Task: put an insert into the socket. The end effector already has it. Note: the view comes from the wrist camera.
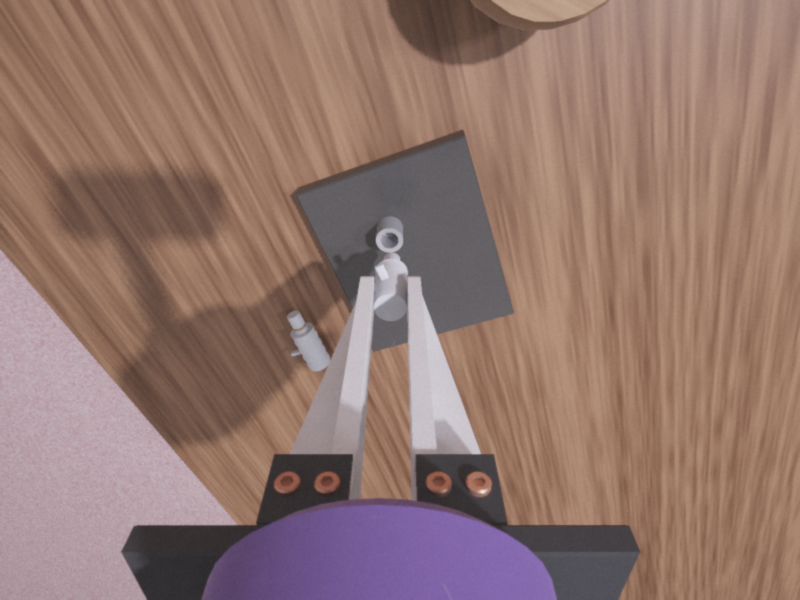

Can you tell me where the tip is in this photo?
[391, 259]

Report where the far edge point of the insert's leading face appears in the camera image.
[391, 266]

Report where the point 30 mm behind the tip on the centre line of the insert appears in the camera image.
[390, 299]

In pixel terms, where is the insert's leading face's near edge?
[392, 252]

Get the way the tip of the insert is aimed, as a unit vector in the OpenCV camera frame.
[0.00, -0.56, 0.83]

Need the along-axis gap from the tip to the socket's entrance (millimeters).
9.4 mm

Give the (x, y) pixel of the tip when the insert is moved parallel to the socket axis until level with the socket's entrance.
[392, 248]

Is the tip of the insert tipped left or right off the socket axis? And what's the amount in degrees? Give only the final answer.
0°

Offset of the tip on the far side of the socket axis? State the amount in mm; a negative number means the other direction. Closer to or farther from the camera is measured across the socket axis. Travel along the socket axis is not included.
4.0

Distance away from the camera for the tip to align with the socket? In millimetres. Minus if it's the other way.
-4.0

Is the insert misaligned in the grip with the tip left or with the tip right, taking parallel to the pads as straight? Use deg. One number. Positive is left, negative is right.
0

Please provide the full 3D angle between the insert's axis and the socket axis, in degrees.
0°
